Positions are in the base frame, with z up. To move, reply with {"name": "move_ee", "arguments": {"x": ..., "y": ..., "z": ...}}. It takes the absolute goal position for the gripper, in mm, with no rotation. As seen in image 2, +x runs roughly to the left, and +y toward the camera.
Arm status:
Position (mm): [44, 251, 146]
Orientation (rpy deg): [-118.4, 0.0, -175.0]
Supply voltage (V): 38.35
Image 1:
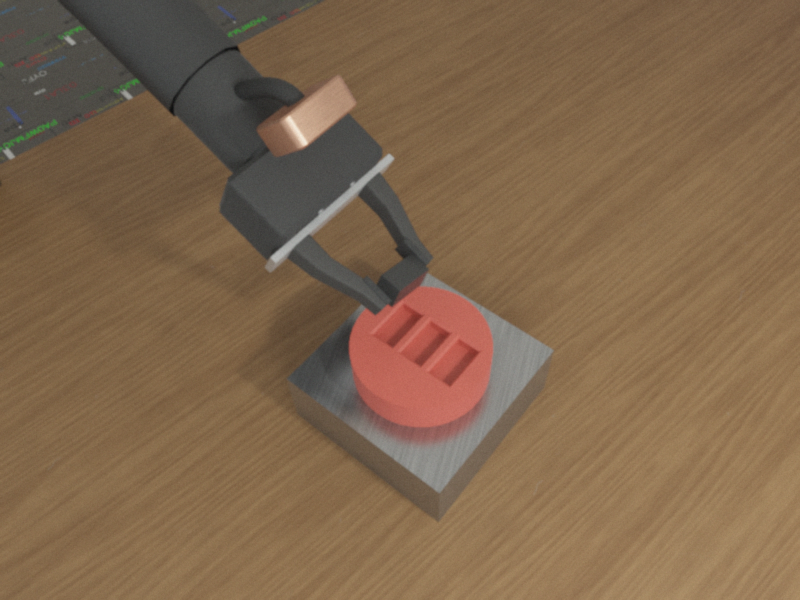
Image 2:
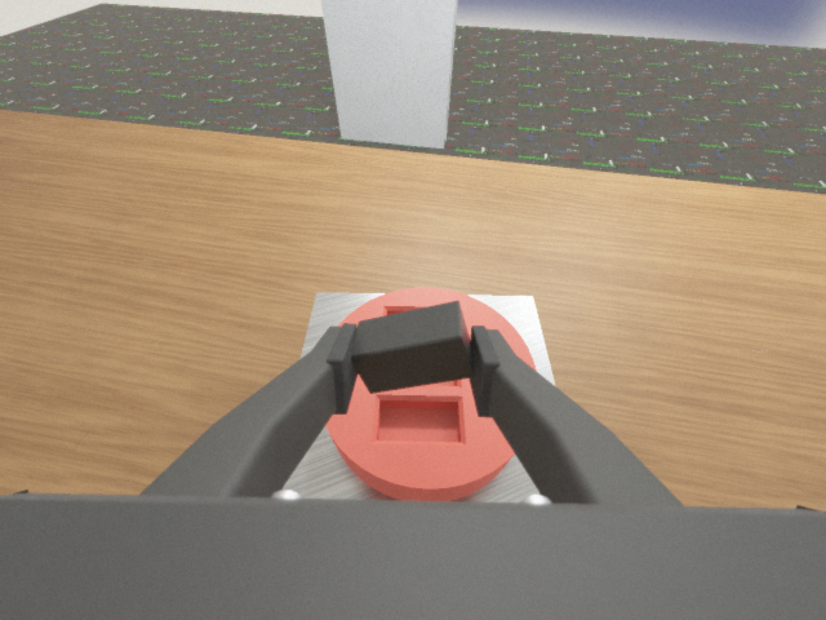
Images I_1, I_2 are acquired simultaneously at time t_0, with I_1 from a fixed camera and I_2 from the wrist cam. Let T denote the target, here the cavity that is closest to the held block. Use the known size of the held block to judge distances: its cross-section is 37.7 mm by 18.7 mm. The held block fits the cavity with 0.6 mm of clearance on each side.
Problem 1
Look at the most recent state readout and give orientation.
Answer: [-118.4, 0.0, -175.0]
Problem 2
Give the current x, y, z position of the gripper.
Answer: [44, 251, 146]
